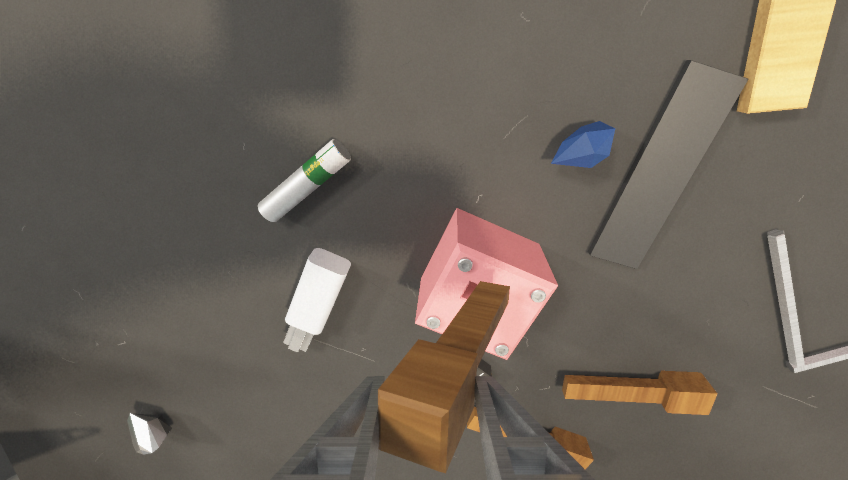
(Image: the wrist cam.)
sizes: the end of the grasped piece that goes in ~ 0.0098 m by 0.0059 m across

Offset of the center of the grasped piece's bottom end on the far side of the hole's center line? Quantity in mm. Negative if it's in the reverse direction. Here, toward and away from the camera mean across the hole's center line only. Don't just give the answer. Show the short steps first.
Tip at (494, 291), hole at (479, 295)
Gap along the axis ≈ 11.1 mm
Pushed straight in, it lands at (491, 275)
Its miss has a component of 19.2 px toward the camera
Scale that way ≈ 2.41 px/mm
Offset = 19.2 / 2.41 = 8.0 mm
=> -8.0
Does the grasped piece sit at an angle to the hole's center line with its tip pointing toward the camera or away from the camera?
away
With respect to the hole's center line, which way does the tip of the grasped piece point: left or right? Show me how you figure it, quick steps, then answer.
Tip at (494, 291)
50 mm back along its center line: (442, 379)
If it were straight, that would be at (515, 416)
The difference has a component of 67.4 px left
At about 4.63 px/mm, that's 67.4 / 4.63 = 14.6 mm
Its back end leans asin(14.6 / 50) = 17° that way, so its tip points right
=> right
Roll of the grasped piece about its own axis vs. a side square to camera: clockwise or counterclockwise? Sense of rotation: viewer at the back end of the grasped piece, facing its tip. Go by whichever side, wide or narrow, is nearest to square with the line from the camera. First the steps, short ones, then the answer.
Across its tip, its midline runs from (479, 289) to (509, 294)
Square to the camera, that would run from (481, 284) to (507, 299)
So it's rolled about 23° counterclockwise
=> counterclockwise
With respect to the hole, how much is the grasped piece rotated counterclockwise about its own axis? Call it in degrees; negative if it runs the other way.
24
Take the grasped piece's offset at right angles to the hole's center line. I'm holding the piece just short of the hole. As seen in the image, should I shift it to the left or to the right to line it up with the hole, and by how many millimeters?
To the left, 5.1 mm
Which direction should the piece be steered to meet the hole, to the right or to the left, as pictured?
It should be steered to the left.
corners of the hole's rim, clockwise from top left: (470, 282), (498, 293), (488, 309), (461, 297)
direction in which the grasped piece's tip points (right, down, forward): [0.38, -0.27, 0.89]
